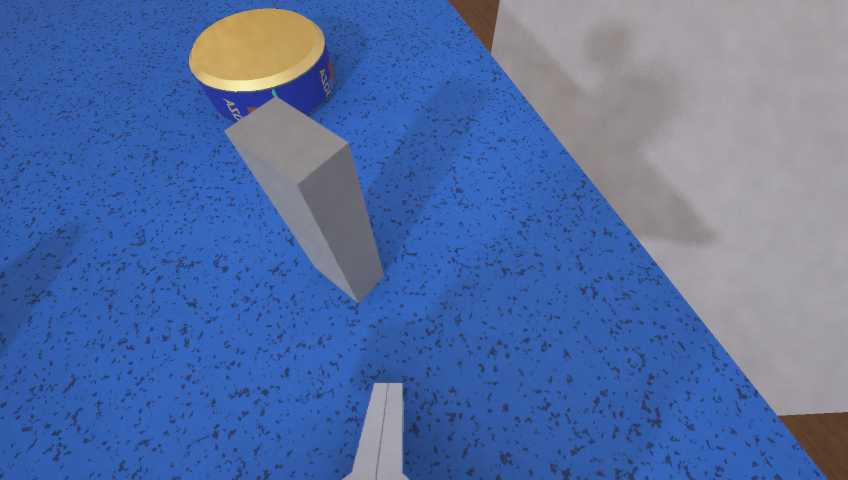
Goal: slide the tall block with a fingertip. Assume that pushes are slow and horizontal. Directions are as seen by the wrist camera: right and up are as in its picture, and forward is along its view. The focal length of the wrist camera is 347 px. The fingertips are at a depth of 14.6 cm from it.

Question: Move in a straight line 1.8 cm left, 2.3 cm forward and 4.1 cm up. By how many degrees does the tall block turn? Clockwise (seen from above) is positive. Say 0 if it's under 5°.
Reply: 0

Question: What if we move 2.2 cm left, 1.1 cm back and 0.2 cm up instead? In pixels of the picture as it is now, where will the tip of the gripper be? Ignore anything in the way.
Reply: (330, 402)

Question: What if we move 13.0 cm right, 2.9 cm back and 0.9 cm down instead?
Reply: (767, 458)

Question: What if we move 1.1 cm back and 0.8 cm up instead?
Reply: (386, 387)
